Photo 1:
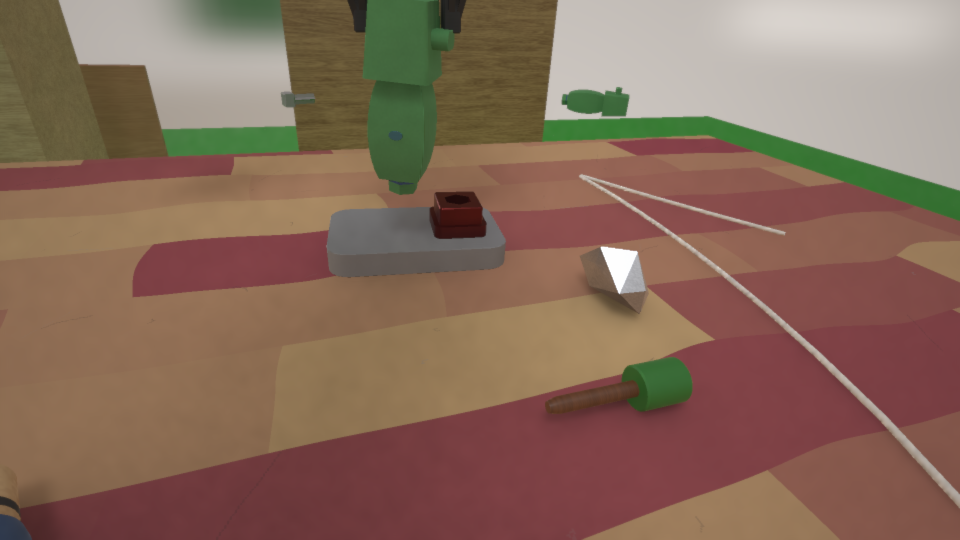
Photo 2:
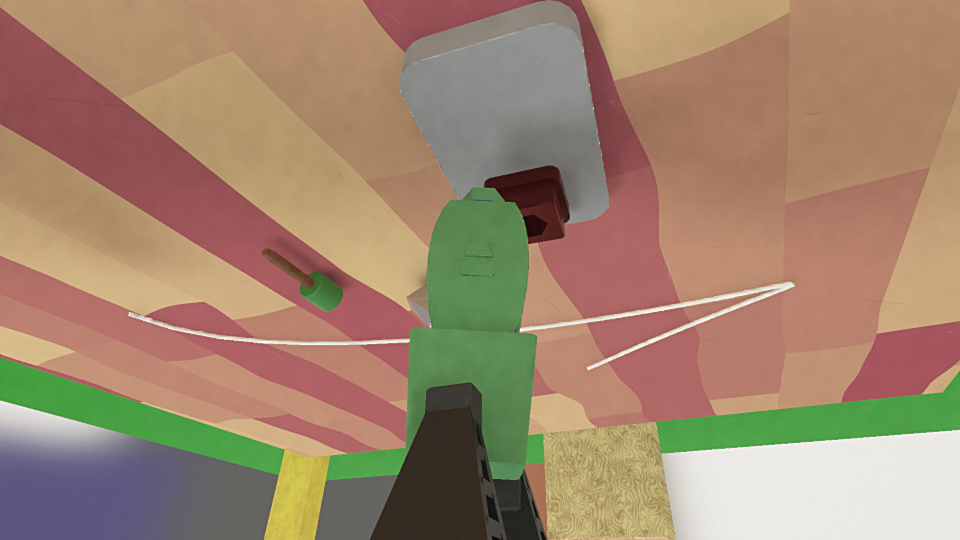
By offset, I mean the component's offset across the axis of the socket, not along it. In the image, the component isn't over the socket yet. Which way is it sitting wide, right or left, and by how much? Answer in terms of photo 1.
Left, 22.3 mm
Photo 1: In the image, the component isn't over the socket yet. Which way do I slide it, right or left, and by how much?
Right, 22.3 mm
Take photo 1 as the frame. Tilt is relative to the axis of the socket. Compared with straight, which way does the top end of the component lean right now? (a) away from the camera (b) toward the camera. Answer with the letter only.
b
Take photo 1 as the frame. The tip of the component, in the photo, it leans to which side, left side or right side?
left
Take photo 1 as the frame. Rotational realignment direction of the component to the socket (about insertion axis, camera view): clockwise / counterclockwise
counterclockwise
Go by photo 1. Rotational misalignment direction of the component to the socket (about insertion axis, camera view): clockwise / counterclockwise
clockwise
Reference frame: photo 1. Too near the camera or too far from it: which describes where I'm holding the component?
Too near the camera.
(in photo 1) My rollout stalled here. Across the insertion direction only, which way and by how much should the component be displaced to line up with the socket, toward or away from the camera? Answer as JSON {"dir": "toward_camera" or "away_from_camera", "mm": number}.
{"dir": "away_from_camera", "mm": 9.3}
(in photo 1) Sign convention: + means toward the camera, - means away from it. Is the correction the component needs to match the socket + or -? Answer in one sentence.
The correction is -.
